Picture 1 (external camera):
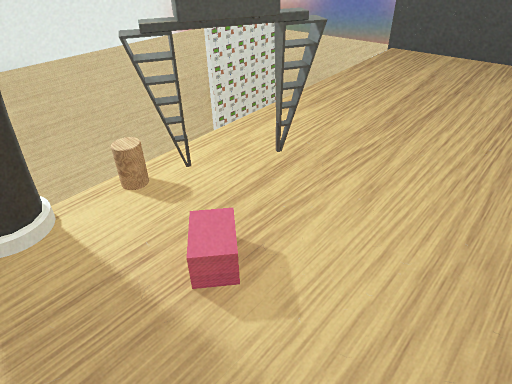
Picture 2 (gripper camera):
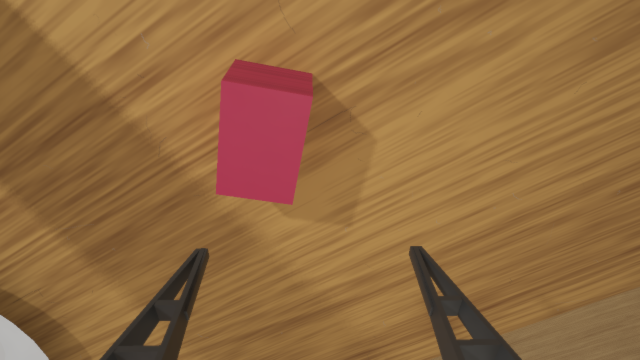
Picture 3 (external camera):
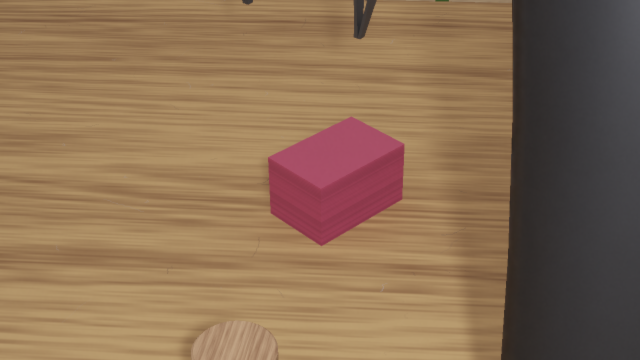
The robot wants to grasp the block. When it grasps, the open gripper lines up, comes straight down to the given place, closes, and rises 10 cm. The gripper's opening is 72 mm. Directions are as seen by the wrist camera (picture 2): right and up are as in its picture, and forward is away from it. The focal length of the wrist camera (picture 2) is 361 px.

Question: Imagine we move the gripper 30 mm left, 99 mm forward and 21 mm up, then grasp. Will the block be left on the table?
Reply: Yes

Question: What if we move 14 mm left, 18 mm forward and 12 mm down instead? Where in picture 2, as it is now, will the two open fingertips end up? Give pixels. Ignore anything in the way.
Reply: (188, 272) and (365, 269)
